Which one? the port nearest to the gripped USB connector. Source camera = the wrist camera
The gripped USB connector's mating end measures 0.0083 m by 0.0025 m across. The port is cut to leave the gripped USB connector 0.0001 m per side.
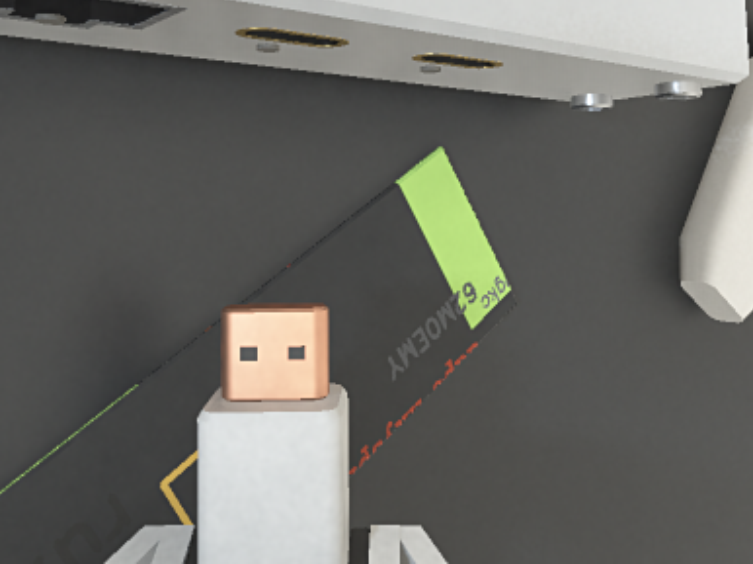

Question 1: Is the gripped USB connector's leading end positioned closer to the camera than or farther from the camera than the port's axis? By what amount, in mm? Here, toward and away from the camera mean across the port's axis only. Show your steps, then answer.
Tip at (274, 305), port at (293, 37)
Gap along the axis ≈ 21.3 mm
Pushed straight in, it lands at (279, 36)
Its miss has a component of 1.1 px closer to the camera
Scale that way ≈ 2.51 px/mm
Offset = 1.1 / 2.51 = 0.4 mm
=> Closer, 0.4 mm
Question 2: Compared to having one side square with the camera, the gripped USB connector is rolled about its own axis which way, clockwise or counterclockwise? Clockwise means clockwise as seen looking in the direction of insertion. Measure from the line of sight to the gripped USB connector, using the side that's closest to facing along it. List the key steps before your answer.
Across its tip, its midline runs from (222, 306) to (327, 305)
Square to the camera, that would run from (221, 308) to (327, 303)
So it's rolled about 9° counterclockwise
=> Counterclockwise
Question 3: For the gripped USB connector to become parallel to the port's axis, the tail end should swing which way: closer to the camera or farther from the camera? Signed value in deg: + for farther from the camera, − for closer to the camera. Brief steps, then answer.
Tip at (274, 305)
10 mm back along its center line: (275, 436)
If it were straight, that would be at (272, 440)
The difference has a component of 2.9 px farther from the camera
At about 3.18 px/mm, that's 2.9 / 3.18 = 0.9 mm
Its tail end leans asin(0.9 / 10) = 5° that way, so its tip points closer to the camera
=> -5
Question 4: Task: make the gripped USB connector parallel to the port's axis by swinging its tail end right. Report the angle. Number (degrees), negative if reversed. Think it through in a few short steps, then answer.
Tip at (274, 305)
10 mm back along its center line: (275, 436)
If it were straight, that would be at (272, 440)
The difference has a component of 3.0 px right
At about 13.21 px/mm, that's 3.0 / 13.21 = 0.2 mm
Its tail end leans asin(0.2 / 10) = 1° that way, so its tip points left
=> -1
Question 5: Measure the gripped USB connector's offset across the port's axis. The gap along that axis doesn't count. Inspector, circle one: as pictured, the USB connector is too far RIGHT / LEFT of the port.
Left
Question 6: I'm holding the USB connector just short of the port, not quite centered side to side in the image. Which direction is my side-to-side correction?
Rightward.
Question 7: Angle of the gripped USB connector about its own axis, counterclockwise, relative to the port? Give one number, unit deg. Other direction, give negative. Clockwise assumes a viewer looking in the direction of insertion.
+38
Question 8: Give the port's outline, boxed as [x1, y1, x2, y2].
[244, 29, 339, 45]
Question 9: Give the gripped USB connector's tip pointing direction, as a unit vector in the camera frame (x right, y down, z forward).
[-0.01, -1.00, 0.04]
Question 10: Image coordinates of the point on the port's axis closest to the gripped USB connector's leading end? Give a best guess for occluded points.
(289, 305)
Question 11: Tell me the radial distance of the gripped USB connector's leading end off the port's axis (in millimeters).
1.2 mm
